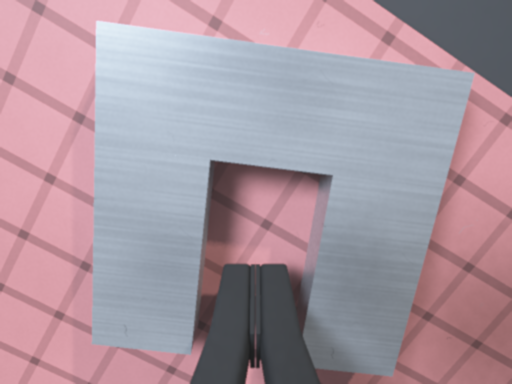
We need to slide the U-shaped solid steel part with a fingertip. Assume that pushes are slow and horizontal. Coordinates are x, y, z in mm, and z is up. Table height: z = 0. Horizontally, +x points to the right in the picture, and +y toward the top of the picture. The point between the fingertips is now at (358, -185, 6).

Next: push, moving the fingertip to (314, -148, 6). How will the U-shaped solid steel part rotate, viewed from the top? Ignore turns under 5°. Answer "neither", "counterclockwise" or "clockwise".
clockwise
